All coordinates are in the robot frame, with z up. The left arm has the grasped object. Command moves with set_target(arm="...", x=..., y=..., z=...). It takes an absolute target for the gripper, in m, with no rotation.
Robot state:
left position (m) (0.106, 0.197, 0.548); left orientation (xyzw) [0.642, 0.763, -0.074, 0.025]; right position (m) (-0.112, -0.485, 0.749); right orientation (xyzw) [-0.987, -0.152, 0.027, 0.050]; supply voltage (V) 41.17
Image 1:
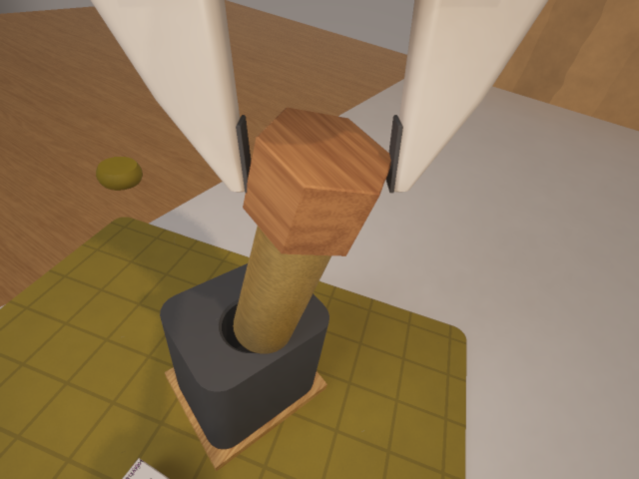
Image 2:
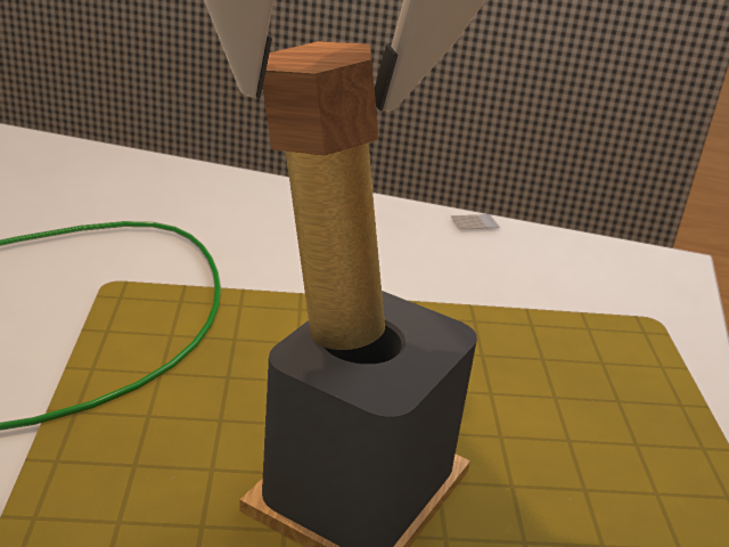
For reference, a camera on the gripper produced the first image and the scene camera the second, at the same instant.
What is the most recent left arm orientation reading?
[0.642, 0.763, -0.074, 0.025]
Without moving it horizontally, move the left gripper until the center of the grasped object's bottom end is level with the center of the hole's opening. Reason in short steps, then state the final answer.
Now at (0.106, 0.197, 0.548)
Move by (0.000, 0.000, -0.003)
x: 0.106 + 0.000 = 0.106
y: 0.197 + 0.000 = 0.197
z: 0.548 - 0.003 = 0.545
Final answer: set_target(arm="left", x=0.106, y=0.197, z=0.545)
